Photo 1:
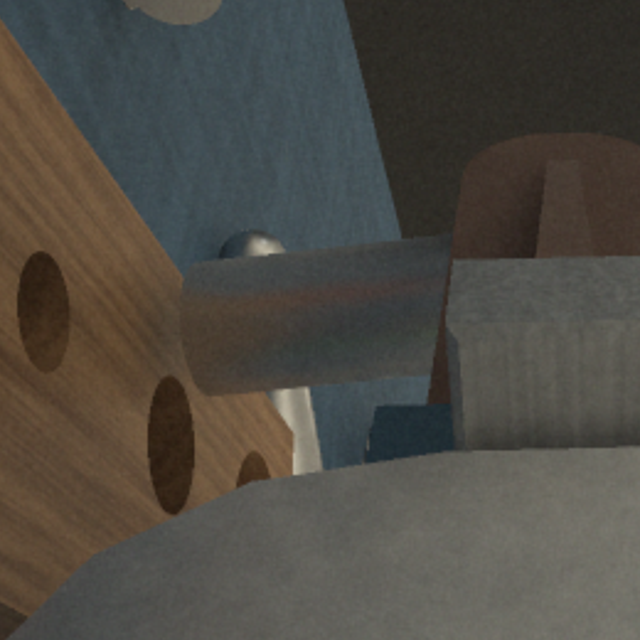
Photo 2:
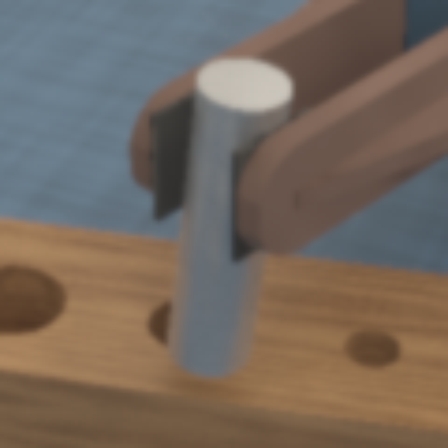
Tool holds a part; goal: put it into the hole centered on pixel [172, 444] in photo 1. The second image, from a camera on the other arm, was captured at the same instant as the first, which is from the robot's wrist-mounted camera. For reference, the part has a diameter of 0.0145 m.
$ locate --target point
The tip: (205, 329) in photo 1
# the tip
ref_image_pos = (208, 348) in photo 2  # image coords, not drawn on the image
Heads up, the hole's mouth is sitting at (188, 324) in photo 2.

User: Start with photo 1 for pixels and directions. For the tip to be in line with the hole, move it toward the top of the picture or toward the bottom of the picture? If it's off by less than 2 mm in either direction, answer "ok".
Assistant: down

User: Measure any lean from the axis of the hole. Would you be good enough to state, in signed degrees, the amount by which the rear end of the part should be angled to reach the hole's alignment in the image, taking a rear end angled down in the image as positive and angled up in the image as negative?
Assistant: +2°

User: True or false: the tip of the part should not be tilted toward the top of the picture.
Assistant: False
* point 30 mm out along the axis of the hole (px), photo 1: (451, 428)
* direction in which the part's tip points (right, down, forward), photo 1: [-0.99, 0.10, 0.08]
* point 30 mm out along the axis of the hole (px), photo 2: (194, 186)
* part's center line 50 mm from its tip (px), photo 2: (241, 105)
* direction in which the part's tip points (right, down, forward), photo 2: [-0.08, 0.82, 0.57]
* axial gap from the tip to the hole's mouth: 0.0043 m
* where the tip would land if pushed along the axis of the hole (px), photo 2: (207, 367)
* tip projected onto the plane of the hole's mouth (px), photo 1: (165, 331)

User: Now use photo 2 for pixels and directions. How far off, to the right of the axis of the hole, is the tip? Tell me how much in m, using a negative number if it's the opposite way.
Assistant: 0.0037

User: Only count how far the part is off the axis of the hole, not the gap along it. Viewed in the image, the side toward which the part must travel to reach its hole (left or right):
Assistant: Left

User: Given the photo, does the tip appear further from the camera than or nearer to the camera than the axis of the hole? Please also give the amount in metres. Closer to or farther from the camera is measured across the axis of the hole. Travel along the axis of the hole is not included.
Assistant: nearer, 0.0115 m

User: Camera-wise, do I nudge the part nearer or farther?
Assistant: farther
